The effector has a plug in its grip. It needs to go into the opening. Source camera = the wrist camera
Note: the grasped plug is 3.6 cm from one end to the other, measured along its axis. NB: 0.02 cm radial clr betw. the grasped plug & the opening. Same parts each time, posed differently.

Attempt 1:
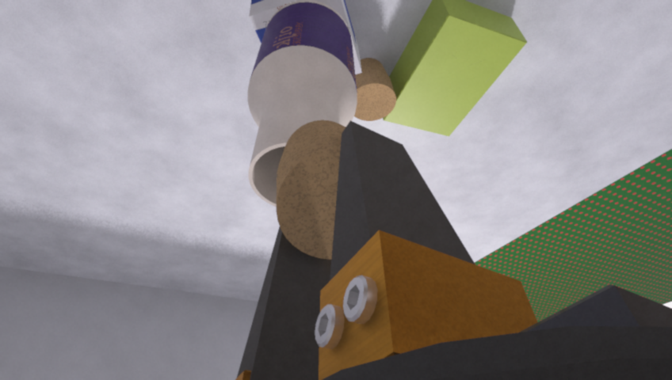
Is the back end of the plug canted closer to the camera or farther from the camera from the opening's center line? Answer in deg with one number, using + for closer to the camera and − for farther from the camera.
18
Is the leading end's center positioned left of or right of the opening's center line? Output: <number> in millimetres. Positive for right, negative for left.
9.2
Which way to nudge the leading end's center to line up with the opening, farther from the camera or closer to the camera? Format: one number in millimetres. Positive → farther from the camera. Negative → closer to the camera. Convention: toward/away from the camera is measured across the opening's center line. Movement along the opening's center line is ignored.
18.0
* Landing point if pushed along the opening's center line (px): (321, 144)
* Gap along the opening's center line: 6.7 mm

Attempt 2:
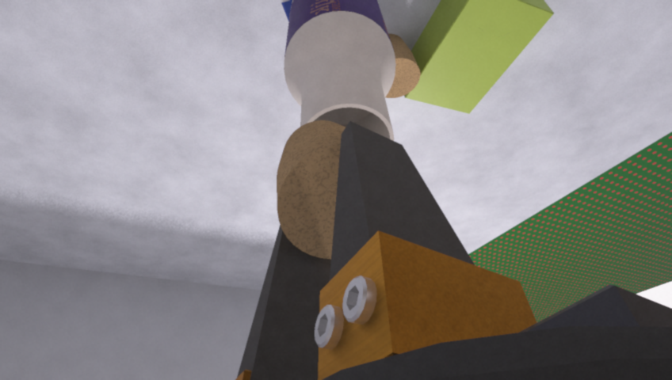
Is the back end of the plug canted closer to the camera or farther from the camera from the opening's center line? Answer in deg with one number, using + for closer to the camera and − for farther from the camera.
18
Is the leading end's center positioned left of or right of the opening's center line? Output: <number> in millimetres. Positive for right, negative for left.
-10.0
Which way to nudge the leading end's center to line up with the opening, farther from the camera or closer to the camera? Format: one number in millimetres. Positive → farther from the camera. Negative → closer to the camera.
5.5
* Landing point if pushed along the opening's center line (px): (320, 134)
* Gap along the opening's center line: 13.2 mm

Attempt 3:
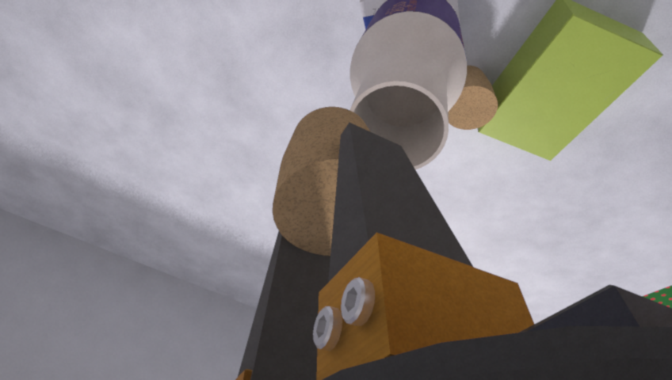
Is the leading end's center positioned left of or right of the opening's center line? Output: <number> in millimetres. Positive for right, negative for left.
-20.3
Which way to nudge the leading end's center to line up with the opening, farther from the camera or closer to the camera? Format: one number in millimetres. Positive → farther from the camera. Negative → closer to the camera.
-5.0
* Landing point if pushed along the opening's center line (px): (338, 125)
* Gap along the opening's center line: 12.5 mm
